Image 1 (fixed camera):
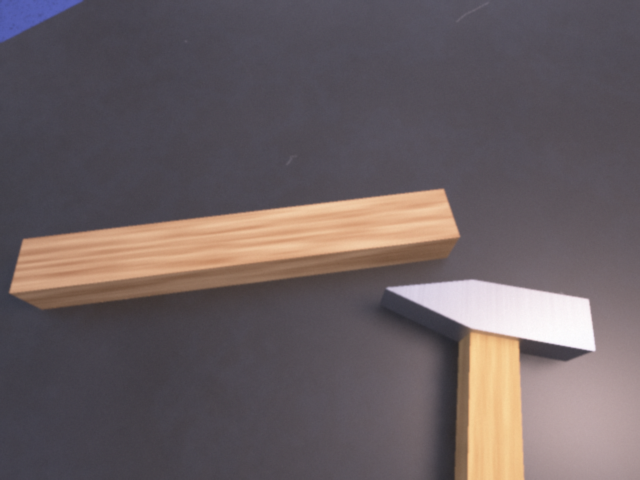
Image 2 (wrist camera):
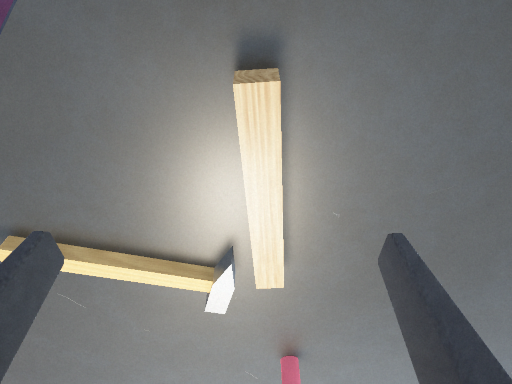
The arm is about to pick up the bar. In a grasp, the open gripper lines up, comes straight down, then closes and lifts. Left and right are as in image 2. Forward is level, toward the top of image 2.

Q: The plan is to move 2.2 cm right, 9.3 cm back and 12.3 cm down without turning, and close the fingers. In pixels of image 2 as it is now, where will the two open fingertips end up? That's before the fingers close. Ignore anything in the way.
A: (204, 205) and (332, 206)

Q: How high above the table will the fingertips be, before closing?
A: 1.6 cm

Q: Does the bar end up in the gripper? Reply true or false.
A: true

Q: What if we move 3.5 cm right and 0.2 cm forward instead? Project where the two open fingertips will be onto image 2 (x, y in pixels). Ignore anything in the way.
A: (166, 240) and (494, 241)

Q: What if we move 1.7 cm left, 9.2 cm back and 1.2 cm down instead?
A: (104, 343) and (299, 344)

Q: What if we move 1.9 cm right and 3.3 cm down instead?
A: (145, 182) and (405, 184)

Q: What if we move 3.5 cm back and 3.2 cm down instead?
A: (121, 242) and (341, 243)

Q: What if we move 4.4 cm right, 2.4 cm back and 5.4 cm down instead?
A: (218, 194) and (426, 195)

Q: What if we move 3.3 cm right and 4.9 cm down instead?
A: (186, 159) and (421, 161)

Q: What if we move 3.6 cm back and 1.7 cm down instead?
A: (109, 271) and (349, 272)
